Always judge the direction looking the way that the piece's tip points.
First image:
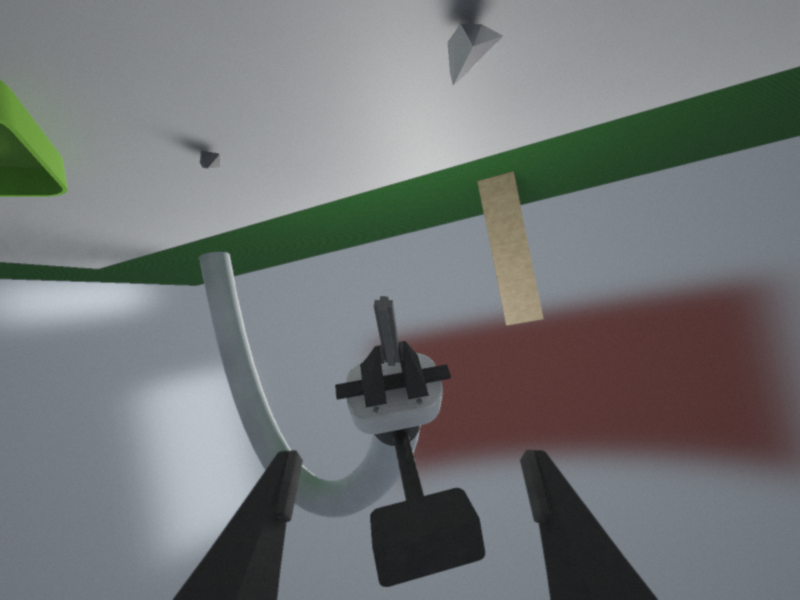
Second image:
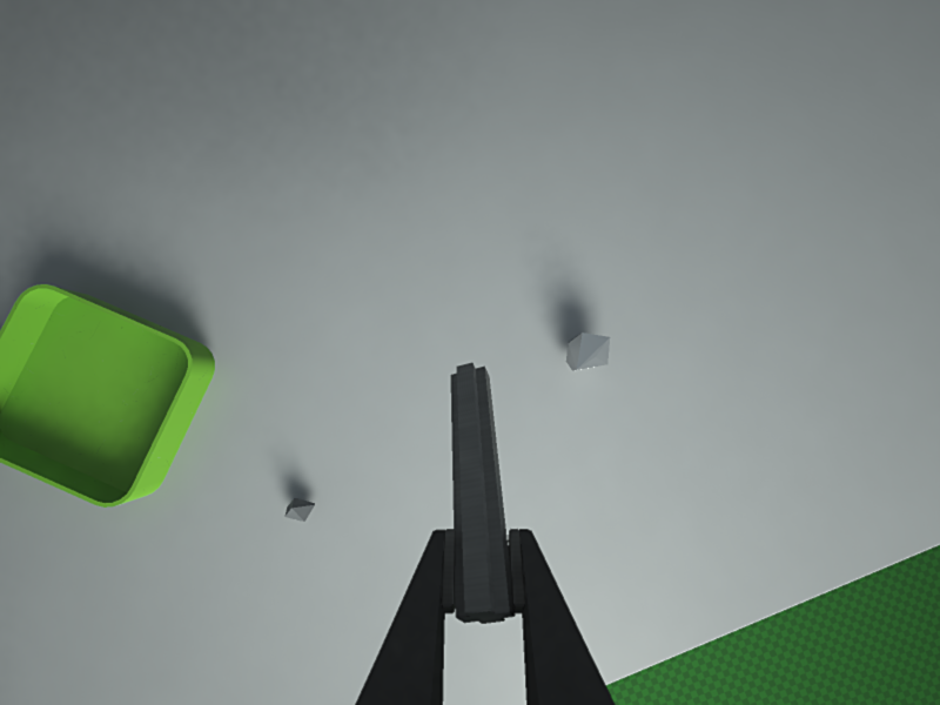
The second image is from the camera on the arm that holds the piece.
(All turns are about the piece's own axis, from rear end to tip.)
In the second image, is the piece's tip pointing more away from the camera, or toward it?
Away

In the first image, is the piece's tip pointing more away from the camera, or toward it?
Toward

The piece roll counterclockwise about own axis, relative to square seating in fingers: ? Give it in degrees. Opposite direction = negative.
16.3

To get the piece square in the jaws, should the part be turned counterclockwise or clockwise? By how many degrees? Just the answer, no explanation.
Clockwise, 16.3°
